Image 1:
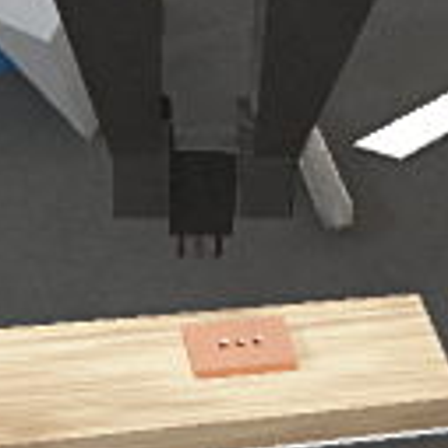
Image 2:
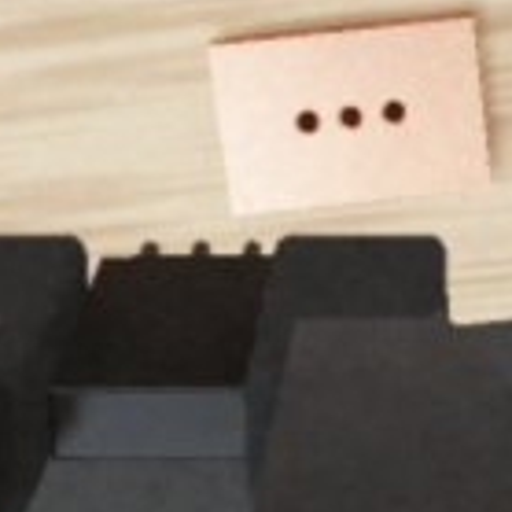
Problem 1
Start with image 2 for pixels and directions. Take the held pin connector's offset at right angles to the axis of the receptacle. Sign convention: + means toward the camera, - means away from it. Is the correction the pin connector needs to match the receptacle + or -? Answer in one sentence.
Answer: The correction is +.

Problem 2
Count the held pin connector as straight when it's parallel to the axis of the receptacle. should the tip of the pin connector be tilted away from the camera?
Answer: yes

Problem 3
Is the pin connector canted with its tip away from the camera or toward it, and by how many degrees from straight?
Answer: Tip toward the camera, 2°

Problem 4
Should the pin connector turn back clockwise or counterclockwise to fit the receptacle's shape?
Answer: counterclockwise

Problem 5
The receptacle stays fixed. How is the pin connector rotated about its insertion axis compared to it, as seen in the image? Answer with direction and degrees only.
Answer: clockwise 6 degrees

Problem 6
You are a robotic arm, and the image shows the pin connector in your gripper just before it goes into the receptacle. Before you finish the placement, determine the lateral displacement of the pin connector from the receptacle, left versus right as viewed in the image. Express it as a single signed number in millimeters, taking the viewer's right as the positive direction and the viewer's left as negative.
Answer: -8 mm

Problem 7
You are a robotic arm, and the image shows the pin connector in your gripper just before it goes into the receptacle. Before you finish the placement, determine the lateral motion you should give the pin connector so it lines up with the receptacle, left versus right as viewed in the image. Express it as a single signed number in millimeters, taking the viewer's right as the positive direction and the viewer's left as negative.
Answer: +8 mm

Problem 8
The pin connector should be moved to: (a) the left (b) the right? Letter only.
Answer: b
